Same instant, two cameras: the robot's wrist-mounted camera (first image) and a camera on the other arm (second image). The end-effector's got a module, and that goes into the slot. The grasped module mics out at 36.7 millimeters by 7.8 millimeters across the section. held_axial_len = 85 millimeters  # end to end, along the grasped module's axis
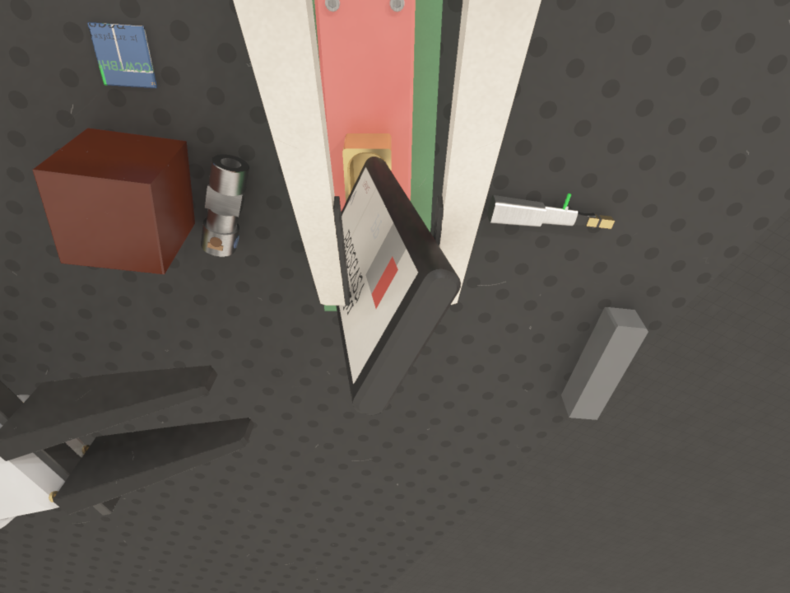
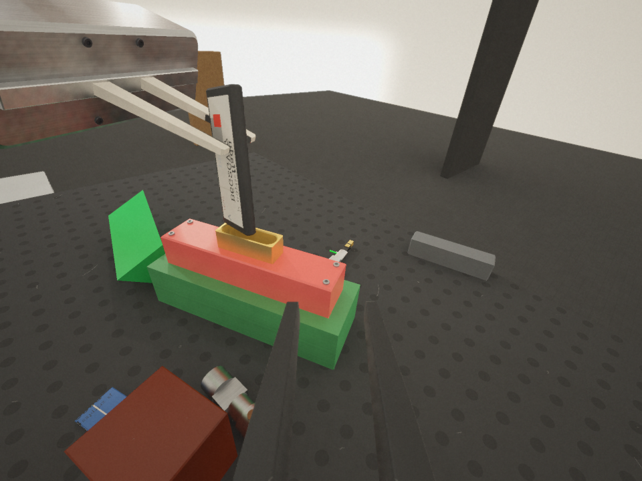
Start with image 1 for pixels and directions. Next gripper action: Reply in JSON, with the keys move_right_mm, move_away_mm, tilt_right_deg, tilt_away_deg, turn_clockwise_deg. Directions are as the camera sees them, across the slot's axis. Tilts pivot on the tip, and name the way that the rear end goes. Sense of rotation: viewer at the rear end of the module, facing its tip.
{"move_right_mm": 4.8, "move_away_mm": 3.8, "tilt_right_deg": -9, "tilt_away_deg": 9, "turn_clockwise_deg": -29}
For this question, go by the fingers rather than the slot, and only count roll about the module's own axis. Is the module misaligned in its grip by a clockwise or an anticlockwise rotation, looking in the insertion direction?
Clockwise
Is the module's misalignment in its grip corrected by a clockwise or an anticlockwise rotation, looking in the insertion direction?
Anticlockwise
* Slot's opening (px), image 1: (368, 210)
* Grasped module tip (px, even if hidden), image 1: (355, 206)
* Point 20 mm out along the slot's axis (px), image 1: (367, 239)
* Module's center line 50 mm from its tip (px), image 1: (378, 271)
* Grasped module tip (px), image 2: (239, 228)
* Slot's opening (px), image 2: (249, 233)
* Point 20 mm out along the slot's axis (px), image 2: (246, 207)
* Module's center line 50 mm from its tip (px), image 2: (230, 151)
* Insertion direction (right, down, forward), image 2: [-0.06, 0.82, 0.56]
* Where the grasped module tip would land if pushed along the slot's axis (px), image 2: (240, 234)
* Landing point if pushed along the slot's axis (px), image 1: (356, 199)
